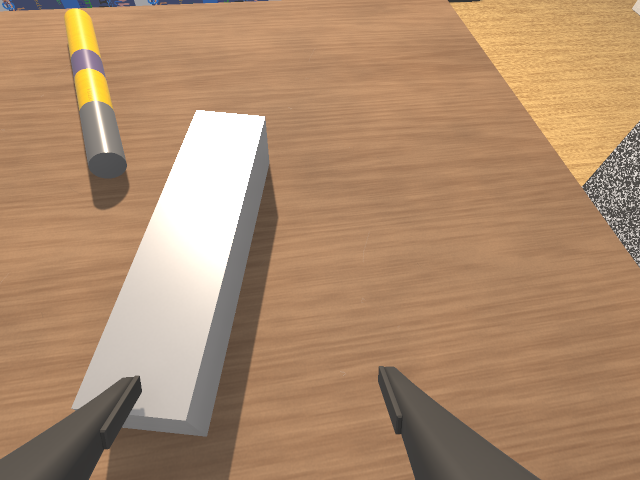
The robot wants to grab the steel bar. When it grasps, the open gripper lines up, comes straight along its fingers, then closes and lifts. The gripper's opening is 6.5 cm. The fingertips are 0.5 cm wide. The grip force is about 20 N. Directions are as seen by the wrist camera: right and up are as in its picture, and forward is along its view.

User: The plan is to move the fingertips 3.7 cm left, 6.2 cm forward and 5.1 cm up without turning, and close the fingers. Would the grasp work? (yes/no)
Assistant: yes
